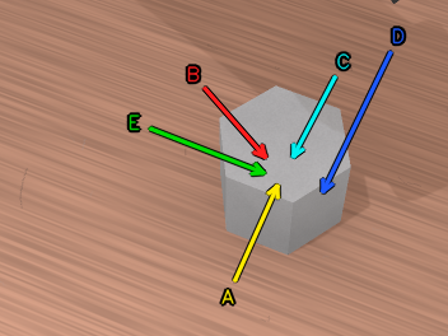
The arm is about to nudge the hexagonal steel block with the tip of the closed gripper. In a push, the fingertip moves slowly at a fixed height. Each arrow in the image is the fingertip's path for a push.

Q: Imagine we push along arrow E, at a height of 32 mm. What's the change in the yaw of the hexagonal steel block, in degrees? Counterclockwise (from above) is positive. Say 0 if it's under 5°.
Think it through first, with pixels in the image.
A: The push goes from (150, 128) to (263, 172).
In the image, it goes mostly right.
The center of mass is at (281, 171). Projected to the push's height, it's at (283, 149).
The push's line passes below the center of mass.
Pushing right, below the center of mass, turns it counterclockwise.
Answer: 29
